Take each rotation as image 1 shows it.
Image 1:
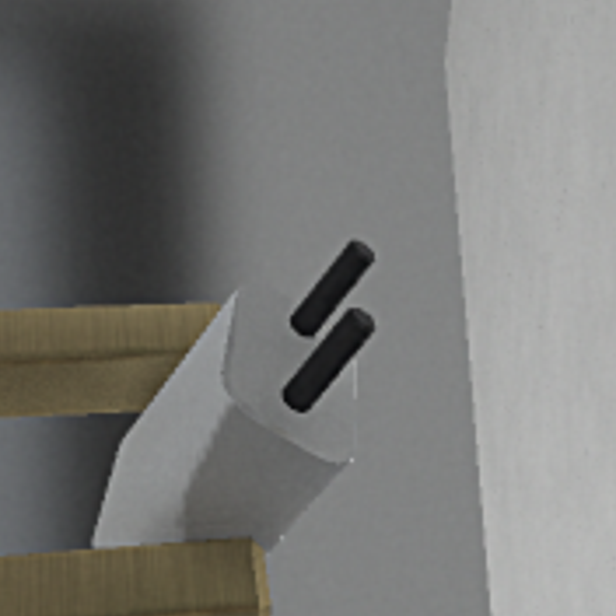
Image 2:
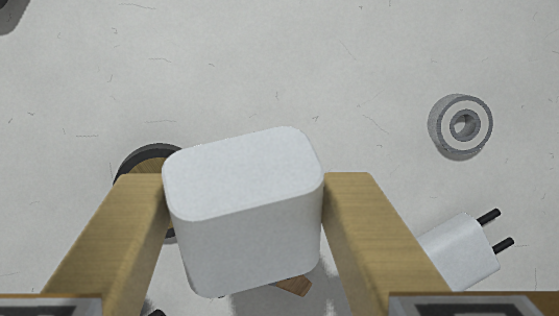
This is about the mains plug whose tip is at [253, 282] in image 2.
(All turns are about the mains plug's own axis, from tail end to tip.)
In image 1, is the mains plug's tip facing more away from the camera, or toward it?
Toward

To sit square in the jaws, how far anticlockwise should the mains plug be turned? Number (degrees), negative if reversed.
14
